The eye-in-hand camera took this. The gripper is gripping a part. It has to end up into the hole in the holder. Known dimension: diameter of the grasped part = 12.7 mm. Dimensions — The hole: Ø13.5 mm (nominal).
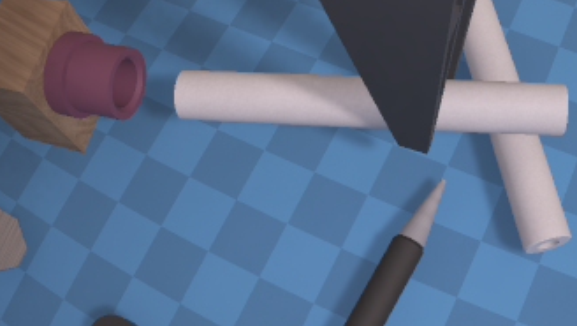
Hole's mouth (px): [128, 84]
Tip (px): [183, 94]
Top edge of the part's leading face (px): [185, 70]
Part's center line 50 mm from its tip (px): [374, 102]
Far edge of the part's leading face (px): [192, 96]
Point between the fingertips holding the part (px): [426, 114]
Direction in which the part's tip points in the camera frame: [-1.00, -0.04, 0.03]
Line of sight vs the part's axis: 67°
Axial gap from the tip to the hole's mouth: 19 mm
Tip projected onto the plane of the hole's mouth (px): [122, 83]
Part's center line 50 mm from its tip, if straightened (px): [370, 127]
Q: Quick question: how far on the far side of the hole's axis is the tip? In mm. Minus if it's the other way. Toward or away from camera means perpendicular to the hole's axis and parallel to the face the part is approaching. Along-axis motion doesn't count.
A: -3
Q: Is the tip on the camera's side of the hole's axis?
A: Yes
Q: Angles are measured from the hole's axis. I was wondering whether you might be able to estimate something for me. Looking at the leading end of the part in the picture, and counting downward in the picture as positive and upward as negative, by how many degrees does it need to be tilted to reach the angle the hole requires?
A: -7°
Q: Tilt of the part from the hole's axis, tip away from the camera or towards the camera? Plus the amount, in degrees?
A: Towards, 3°
